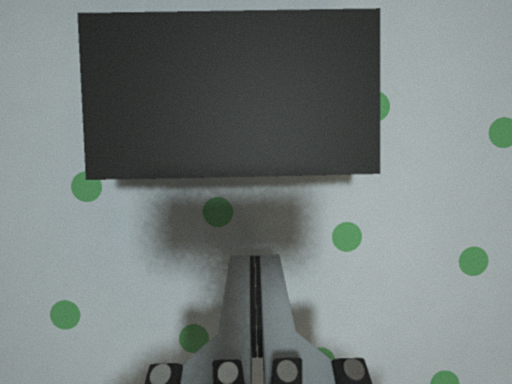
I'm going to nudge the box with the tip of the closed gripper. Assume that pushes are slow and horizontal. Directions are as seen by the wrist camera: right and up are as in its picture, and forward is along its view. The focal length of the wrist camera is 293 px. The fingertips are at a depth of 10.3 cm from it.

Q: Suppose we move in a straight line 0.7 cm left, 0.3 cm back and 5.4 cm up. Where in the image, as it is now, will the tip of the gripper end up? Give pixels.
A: (235, 115)

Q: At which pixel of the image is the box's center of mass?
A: (234, 104)

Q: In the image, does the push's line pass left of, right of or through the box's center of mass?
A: Through it

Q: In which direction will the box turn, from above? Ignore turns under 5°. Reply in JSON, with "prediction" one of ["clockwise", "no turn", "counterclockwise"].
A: {"prediction": "no turn"}

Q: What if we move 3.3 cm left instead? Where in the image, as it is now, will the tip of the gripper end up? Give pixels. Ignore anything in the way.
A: (162, 271)

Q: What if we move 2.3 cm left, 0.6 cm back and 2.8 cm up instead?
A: (185, 190)

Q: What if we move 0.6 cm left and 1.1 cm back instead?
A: (237, 280)

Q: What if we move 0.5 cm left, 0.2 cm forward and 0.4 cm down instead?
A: (241, 280)
